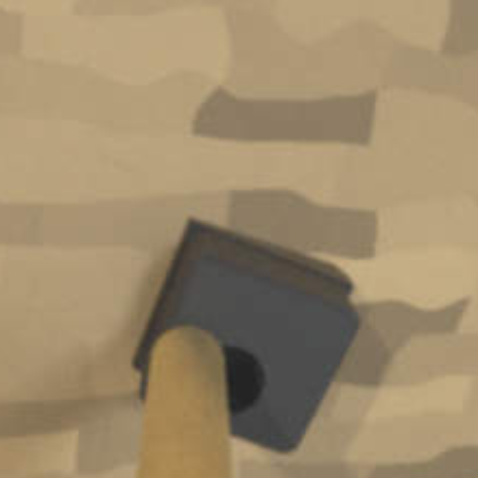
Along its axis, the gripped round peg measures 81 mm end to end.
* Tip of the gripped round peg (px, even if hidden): x=187, y=358
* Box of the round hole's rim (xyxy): [190, 345, 264, 414]
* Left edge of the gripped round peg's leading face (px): x=157, y=360
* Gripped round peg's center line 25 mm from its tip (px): x=186, y=402
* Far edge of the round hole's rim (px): x=229, y=414
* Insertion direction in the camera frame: [0.00, -0.43, 0.90]
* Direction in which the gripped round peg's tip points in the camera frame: [0.01, -0.43, 0.91]
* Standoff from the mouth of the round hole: 1.1 mm
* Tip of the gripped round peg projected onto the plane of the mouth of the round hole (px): x=187, y=356
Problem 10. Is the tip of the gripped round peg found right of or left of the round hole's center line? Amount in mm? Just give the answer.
9.2 mm left
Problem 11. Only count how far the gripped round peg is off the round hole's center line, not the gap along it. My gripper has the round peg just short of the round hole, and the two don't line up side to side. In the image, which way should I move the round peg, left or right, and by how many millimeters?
Right, 9.2 mm
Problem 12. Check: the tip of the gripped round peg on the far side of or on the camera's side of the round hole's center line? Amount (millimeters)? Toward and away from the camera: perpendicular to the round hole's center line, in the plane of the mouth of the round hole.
6.8 mm to the camera's side
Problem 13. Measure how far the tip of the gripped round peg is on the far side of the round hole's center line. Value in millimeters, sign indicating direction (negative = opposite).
-6.8
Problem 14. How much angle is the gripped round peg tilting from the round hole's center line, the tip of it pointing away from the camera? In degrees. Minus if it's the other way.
0
